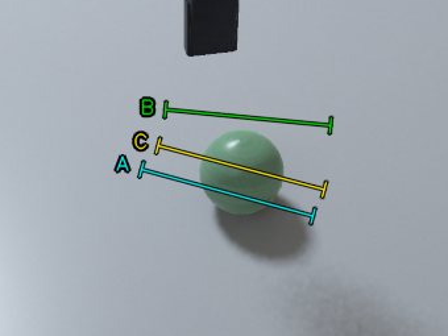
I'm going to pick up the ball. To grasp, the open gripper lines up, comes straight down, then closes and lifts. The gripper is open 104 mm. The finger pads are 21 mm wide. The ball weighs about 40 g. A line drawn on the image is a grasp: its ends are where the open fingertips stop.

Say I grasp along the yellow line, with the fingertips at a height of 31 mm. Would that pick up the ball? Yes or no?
Yes
